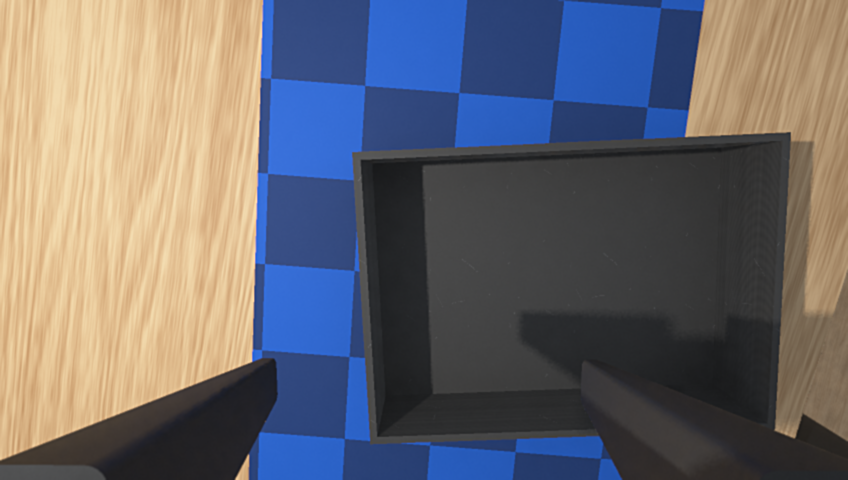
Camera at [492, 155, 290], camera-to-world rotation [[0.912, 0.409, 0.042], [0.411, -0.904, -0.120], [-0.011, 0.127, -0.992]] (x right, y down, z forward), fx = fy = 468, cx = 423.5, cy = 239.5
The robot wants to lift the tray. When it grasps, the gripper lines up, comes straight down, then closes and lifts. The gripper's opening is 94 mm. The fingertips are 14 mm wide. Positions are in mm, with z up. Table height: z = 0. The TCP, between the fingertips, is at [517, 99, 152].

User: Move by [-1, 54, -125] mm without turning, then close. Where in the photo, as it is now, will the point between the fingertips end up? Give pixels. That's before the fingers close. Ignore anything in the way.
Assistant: [466, 201]

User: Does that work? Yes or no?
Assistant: No
